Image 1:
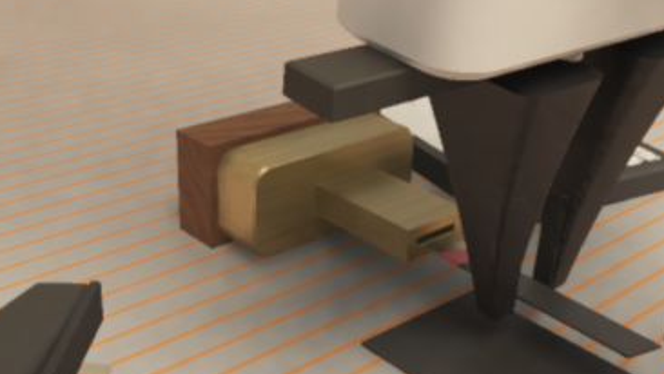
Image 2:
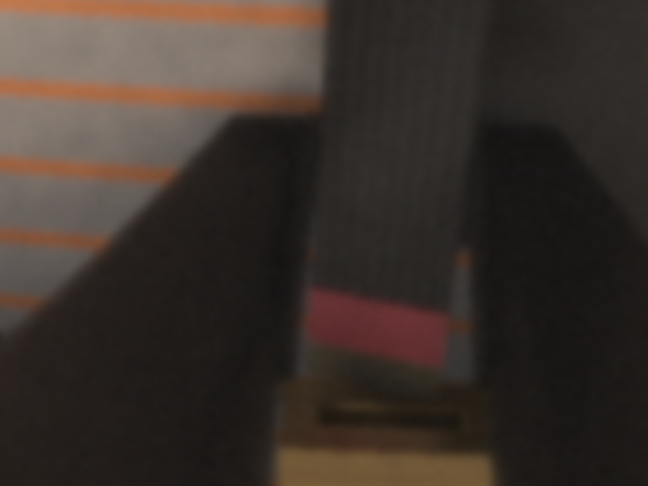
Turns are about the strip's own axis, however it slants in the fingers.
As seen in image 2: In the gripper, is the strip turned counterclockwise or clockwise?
clockwise
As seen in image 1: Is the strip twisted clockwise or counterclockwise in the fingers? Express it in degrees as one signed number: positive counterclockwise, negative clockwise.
-10
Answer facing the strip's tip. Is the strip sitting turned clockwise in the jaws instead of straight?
no
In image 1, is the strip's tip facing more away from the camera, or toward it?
away
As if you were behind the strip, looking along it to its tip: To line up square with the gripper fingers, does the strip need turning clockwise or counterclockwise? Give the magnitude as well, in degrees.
counterclockwise, 10 degrees
